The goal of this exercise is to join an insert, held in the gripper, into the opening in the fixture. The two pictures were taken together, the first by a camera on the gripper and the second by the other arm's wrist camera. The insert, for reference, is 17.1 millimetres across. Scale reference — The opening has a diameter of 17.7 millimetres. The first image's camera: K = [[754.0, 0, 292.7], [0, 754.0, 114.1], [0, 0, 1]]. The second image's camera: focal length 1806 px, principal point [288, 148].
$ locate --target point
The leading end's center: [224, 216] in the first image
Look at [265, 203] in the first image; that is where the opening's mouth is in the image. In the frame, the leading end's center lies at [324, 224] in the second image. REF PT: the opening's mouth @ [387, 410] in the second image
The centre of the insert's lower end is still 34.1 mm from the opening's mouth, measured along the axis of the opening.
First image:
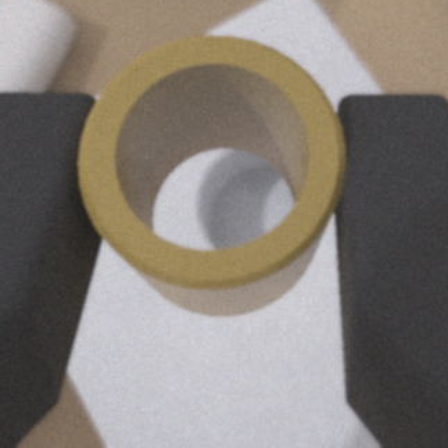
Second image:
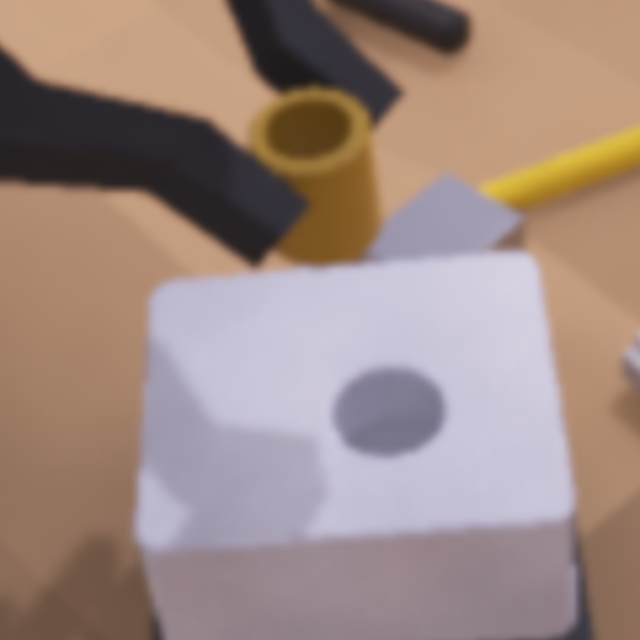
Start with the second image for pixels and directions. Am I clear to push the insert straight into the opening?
No. Move the insert 6 mm right and 7 mm closer to the camera. Then slide it straight in.
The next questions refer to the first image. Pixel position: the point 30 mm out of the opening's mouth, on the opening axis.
[255, 132]
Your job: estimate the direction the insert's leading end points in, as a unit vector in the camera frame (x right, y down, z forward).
[-0.05, 0.34, 0.94]
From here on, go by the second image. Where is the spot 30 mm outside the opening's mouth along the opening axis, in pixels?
[372, 275]
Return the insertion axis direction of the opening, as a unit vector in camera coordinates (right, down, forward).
[0.11, 0.74, 0.66]
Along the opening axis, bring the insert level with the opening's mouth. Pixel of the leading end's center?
[345, 379]
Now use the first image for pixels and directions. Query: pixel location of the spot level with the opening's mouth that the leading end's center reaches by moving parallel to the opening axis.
[245, 271]
